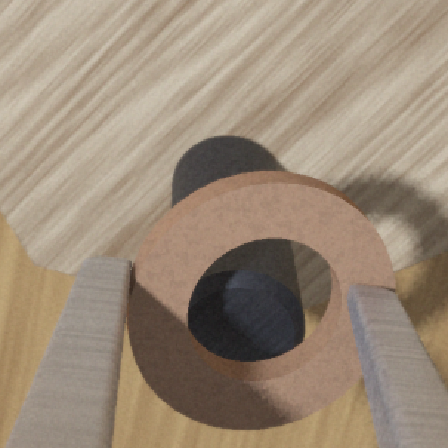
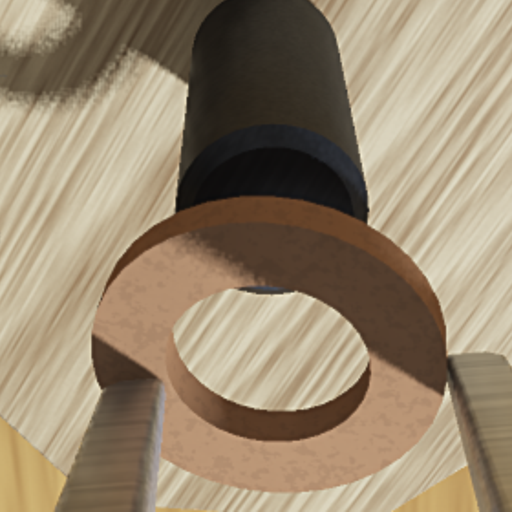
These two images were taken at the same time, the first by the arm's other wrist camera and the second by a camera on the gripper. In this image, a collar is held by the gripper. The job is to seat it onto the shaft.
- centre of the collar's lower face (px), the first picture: (258, 293)
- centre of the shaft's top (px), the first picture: (236, 337)
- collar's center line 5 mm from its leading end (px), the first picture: (265, 311)
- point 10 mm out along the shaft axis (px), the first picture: (239, 379)
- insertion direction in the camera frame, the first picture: [-0.05, -0.35, 0.94]
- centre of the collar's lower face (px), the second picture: (272, 337)
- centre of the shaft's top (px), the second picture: (272, 220)
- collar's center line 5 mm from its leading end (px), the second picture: (267, 367)
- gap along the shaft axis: 5.5 mm
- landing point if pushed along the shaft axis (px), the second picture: (271, 310)
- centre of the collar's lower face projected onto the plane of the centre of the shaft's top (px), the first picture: (255, 273)
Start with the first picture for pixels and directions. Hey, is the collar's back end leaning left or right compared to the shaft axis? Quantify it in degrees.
9.3° right
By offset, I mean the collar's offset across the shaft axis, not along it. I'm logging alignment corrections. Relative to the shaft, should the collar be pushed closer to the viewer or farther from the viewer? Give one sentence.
It should be pushed farther from the viewer.
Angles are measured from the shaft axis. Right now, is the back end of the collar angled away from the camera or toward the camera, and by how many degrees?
Toward the camera, 4.4 degrees
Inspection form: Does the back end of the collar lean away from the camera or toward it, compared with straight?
The back end leans 4.4° toward the camera.
